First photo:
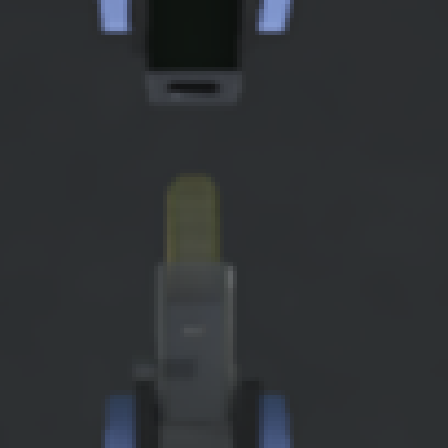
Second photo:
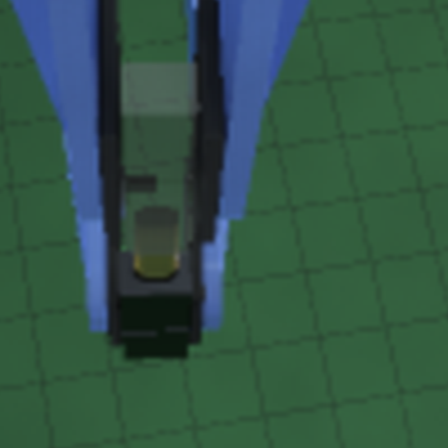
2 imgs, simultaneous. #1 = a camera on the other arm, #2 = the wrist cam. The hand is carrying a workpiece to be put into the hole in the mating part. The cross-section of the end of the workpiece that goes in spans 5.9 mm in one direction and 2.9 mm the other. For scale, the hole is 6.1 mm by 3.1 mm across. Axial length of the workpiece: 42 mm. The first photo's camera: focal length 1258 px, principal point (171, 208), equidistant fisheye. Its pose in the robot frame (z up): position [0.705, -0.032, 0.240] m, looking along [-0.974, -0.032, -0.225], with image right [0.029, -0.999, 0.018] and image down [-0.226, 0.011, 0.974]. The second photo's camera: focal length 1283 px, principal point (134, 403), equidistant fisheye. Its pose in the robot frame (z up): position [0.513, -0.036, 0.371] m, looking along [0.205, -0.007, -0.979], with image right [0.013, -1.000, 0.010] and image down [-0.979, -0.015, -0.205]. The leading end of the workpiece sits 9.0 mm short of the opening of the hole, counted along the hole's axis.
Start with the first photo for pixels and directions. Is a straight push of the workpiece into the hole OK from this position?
No. Move the workpiece 4.8 mm towards the camera. Then guide it straight in.

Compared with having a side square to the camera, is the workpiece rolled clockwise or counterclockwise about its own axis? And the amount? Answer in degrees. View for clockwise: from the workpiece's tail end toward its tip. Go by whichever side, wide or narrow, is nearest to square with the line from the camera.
Hard to tell from this view: somewhere between 31° clockwise and 9° counterclockwise. I'd look again from closer, or from another side.

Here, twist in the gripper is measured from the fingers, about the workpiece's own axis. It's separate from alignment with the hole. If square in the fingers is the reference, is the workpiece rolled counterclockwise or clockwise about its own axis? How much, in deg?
Unclear from this view: probably between 19° clockwise and 10° counterclockwise. A closer look or another angle would help.
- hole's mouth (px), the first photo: (193, 89)
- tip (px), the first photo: (192, 179)
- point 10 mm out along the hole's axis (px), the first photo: (194, 169)
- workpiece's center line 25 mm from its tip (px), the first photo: (195, 393)
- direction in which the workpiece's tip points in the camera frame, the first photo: [-0.01, -0.92, 0.40]
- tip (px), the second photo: (155, 270)
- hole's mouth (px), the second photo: (155, 270)
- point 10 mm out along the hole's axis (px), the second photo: (155, 236)
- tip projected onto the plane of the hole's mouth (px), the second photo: (155, 300)
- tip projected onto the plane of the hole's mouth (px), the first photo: (192, 109)
